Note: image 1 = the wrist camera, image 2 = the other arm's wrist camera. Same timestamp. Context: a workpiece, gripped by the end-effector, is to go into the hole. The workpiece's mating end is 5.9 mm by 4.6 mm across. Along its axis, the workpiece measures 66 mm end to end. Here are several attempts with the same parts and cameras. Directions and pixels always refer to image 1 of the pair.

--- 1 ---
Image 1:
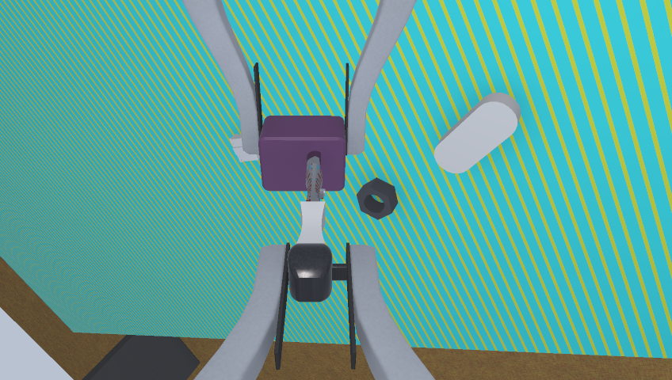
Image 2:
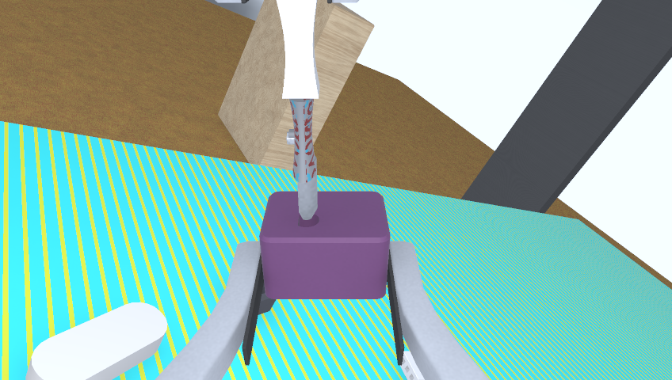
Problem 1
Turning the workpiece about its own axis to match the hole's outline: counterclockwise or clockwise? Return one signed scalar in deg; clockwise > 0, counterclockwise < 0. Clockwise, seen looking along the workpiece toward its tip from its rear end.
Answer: 0
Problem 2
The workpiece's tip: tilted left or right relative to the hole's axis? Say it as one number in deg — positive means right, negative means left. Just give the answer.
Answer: 0
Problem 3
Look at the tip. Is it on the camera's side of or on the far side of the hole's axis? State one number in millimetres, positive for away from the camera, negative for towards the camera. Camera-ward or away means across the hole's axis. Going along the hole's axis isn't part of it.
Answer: 0.0
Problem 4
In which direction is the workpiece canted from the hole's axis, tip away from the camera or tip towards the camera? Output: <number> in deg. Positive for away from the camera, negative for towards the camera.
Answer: 0
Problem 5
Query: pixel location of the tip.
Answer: (315, 159)
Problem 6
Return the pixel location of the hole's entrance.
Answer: (315, 158)
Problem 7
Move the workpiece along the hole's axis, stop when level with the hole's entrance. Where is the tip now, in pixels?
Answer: (315, 158)

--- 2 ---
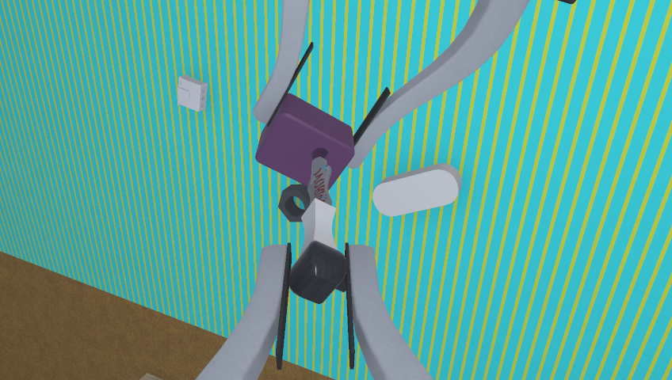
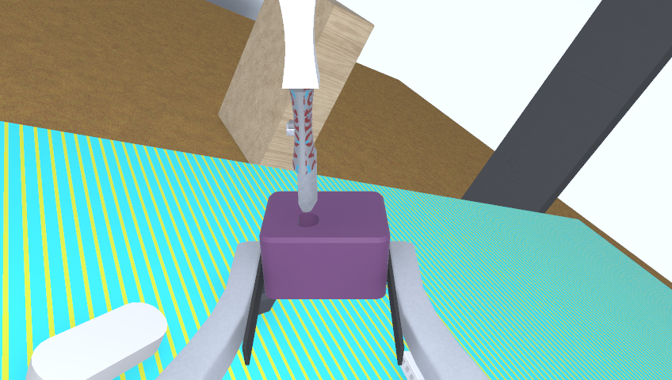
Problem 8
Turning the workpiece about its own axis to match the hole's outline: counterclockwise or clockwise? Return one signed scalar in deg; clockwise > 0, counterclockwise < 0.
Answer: 0
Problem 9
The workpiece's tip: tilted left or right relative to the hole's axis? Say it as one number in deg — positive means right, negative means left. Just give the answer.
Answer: 0
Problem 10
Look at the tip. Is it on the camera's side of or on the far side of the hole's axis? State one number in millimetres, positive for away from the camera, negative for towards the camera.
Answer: 0.3
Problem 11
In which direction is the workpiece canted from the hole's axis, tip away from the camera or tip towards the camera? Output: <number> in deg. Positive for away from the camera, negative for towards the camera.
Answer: 0
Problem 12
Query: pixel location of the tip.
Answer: (319, 160)
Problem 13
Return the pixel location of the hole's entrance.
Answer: (320, 155)
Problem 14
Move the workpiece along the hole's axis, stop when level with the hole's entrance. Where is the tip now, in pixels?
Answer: (319, 156)

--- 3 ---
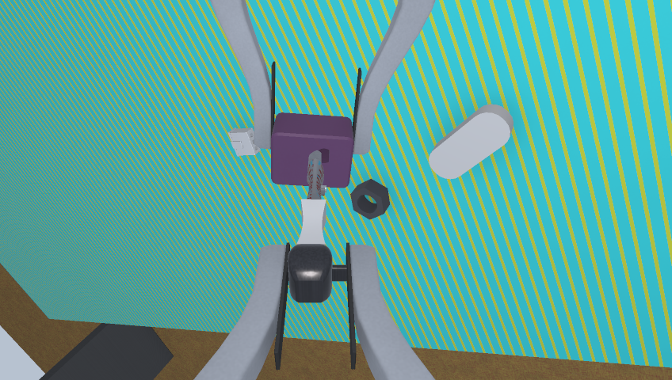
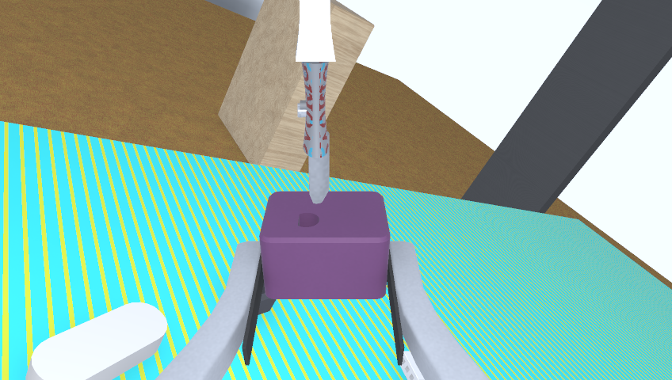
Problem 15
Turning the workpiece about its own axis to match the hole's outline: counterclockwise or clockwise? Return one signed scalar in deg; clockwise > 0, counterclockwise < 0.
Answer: 4
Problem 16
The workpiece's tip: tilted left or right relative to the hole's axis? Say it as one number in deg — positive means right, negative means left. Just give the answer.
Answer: 1
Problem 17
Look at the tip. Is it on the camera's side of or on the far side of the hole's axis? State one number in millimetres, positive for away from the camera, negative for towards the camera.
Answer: -6.3
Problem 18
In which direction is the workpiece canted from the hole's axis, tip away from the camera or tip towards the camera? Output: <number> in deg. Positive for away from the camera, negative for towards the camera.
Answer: -3
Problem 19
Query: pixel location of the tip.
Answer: (316, 153)
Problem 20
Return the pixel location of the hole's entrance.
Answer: (324, 155)
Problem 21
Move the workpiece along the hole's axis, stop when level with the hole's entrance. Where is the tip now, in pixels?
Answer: (317, 141)

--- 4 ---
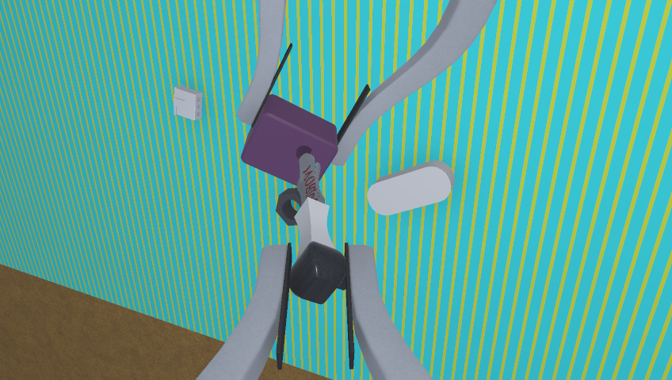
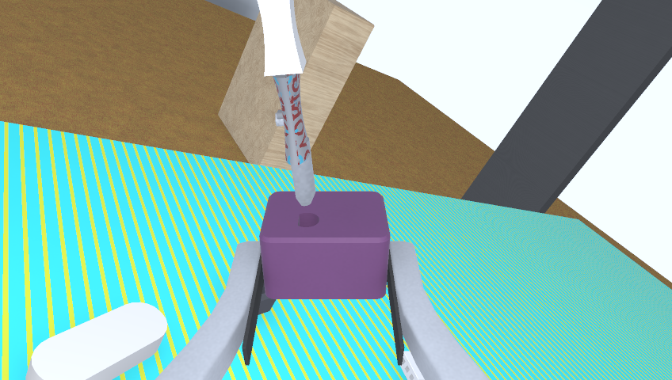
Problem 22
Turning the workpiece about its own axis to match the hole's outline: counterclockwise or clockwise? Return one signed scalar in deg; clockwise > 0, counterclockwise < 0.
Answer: -2
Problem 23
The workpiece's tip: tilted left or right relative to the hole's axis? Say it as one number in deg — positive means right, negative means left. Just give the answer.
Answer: -5
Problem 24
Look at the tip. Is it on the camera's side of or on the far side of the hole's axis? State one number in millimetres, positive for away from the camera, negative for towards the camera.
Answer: -2.5
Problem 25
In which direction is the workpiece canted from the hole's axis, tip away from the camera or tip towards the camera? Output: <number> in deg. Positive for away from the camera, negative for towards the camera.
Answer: -2
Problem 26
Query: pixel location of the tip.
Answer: (306, 156)
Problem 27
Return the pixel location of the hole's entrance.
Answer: (304, 153)
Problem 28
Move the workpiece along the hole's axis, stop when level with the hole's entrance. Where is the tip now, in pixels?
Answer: (307, 147)
